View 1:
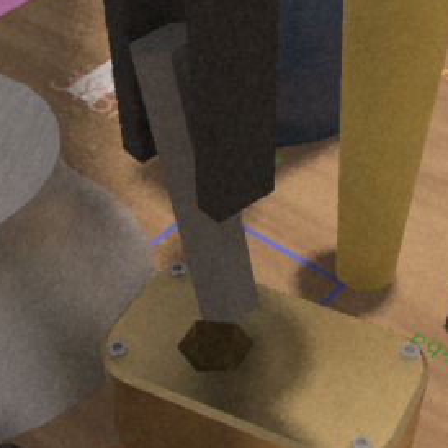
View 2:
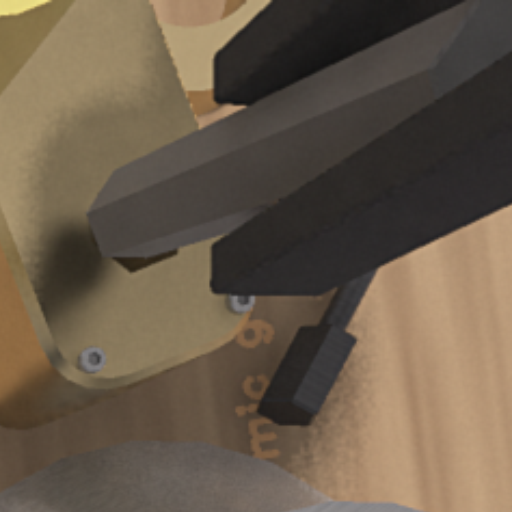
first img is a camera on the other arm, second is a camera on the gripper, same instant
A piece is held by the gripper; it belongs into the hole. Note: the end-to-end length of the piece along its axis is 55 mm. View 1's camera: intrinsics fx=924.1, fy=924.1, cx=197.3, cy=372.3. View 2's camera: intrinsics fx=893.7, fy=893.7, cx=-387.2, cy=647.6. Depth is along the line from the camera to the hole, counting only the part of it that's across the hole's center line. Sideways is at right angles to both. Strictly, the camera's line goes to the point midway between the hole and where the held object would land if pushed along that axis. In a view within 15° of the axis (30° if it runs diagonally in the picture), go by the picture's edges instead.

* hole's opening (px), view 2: x=138, y=223
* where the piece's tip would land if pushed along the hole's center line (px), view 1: x=229, y=326
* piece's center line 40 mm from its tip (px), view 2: x=361, y=125
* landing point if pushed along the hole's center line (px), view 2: x=103, y=235
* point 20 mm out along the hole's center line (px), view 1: x=211, y=274
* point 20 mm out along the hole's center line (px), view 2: x=230, y=152
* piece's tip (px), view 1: x=228, y=304
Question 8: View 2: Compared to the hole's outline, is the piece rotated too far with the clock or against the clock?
with
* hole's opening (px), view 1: x=215, y=345
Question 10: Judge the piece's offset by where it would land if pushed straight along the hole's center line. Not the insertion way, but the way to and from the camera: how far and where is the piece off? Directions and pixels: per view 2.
5 mm too close to the camera
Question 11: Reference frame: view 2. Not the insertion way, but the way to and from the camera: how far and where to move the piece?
5 mm farther from the camera
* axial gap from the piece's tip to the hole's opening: 7 mm
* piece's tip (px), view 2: x=129, y=214
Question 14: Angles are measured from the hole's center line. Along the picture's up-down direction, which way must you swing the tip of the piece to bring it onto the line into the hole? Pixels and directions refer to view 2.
Downward
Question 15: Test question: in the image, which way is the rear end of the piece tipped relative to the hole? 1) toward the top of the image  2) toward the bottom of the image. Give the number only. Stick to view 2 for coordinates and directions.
2
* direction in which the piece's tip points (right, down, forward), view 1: [0.21, 0.73, 0.65]
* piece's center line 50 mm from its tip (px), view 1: x=171, y=65
